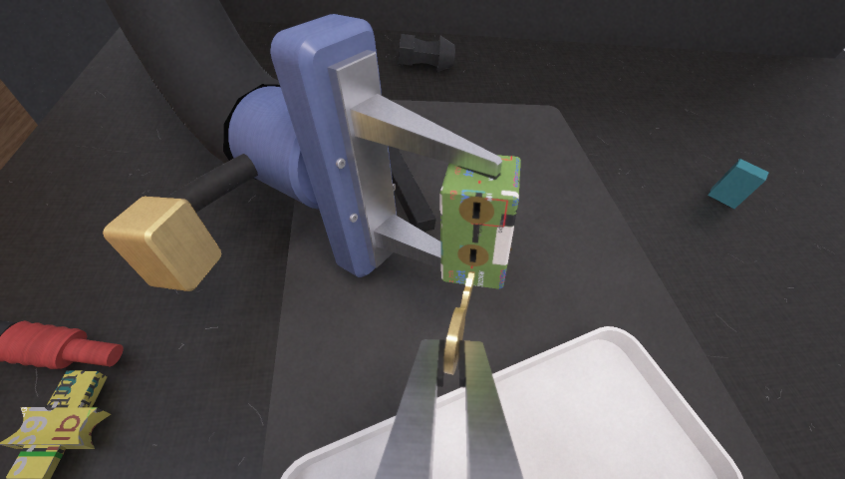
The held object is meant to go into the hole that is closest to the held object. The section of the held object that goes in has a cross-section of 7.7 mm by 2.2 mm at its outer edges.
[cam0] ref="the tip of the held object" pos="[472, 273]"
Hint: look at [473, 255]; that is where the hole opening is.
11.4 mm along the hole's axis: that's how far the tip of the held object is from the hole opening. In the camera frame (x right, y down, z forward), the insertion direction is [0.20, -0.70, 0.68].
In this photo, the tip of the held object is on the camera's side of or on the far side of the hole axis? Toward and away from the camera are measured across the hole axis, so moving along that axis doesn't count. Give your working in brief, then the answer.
Leading end at [472, 273], hole at [473, 255]
Gap along the axis ≈ 11.4 mm
Pushed straight in, it lands at [475, 253]
Its miss has a component of 2.3 px towards the camera
Scale that way ≈ 1.58 px/mm
Offset = 2.3 / 1.58 = 1.5 mm
Answer: camera's side
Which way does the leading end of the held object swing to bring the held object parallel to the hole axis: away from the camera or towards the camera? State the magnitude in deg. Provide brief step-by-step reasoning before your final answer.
Leading end at [472, 273]
30 mm back along its center line: [457, 329]
If it were straight, that would be at [462, 336]
The difference has a component of 5.1 px towards the camera
At about 1.5 px/mm, that's 5.1 / 1.5 = 3.4 mm
Its rear end leans asin(3.4 / 30) = 7° that way, so its leading end points away from the camera
Answer: 7° towards
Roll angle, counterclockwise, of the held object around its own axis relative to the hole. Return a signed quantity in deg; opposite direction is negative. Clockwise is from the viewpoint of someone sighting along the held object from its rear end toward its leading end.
0
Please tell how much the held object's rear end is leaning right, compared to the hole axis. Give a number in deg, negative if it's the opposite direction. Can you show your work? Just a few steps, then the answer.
Leading end at [472, 273]
30 mm back along its center line: [457, 329]
If it were straight, that would be at [462, 336]
The difference has a component of 5.4 px left
At about 2.84 px/mm, that's 5.4 / 2.84 = 1.9 mm
Its rear end leans asin(1.9 / 30) = 4° that way, so its leading end points right
Answer: -4
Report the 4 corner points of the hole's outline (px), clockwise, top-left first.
[470, 248], [476, 249], [475, 262], [469, 261]
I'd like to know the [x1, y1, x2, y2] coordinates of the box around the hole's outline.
[469, 248, 476, 262]
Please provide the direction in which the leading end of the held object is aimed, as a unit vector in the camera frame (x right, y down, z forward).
[0.26, -0.61, 0.75]
